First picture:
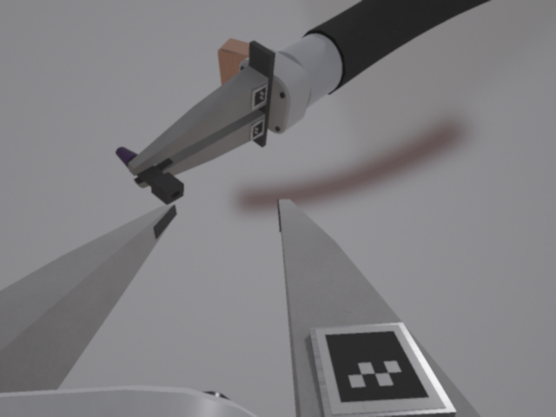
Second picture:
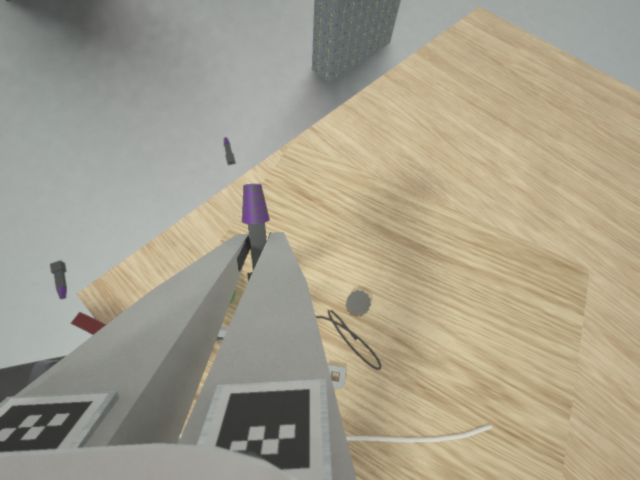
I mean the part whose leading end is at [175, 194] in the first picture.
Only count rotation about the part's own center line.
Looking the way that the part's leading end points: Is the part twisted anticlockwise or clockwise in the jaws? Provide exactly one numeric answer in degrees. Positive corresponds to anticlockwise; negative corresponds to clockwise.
14
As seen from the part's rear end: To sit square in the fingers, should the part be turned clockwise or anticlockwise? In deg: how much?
14° clockwise
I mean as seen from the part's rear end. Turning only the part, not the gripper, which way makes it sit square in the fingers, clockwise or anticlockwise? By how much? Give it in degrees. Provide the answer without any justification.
14° clockwise
